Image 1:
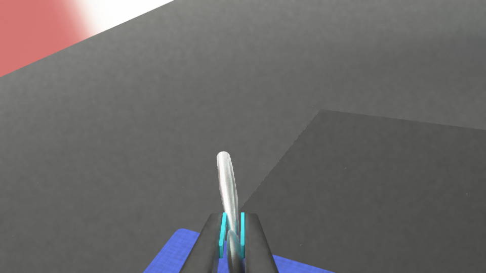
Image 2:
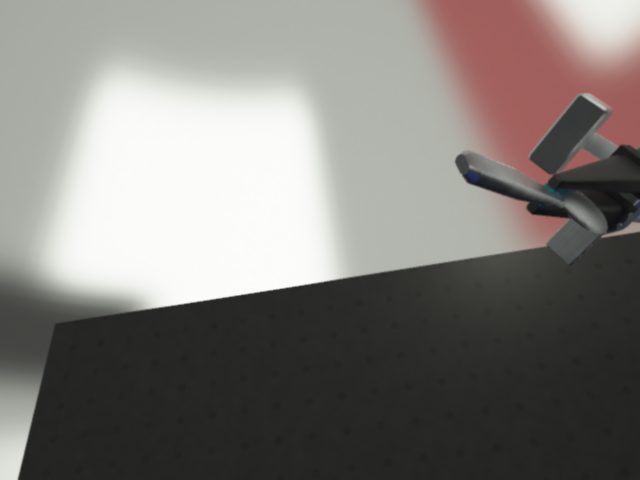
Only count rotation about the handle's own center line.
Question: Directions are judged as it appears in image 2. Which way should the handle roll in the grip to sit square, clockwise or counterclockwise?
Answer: Counterclockwise
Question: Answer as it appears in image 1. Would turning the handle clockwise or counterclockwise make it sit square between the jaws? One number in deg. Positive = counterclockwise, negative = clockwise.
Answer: -12
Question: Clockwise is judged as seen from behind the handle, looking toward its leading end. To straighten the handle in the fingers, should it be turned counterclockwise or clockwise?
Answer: Clockwise
